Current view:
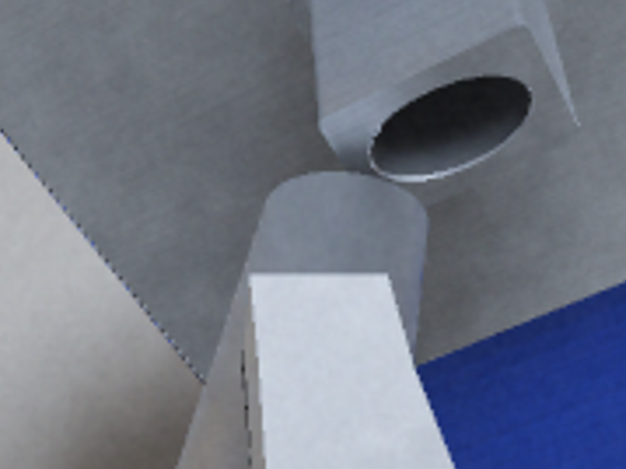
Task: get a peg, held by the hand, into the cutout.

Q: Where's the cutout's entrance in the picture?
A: (449, 129)
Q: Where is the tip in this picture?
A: (346, 213)
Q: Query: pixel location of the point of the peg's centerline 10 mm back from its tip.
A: (337, 257)
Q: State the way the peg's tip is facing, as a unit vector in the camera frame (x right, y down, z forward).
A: [0.15, -0.51, 0.85]
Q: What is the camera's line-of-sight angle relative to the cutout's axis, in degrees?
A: 35
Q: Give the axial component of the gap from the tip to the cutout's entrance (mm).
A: 3.1
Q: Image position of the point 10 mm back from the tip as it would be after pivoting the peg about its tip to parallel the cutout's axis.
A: (353, 283)
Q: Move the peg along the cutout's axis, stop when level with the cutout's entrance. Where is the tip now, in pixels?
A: (344, 193)
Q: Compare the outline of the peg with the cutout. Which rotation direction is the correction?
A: Counterclockwise
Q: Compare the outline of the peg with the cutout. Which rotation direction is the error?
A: Clockwise
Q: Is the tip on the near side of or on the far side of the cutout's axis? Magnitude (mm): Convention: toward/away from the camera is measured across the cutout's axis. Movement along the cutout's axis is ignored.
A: 5.4 mm to the far side
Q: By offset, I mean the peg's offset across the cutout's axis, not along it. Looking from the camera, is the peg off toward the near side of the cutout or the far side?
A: Far side
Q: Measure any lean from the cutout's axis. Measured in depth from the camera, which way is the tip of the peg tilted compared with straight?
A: Away from the camera
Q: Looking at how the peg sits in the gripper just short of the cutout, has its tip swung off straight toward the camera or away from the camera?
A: Its tip has swung 16° away from the camera.
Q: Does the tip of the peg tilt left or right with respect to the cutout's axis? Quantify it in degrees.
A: 6 degrees right
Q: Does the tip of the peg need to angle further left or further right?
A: Further left
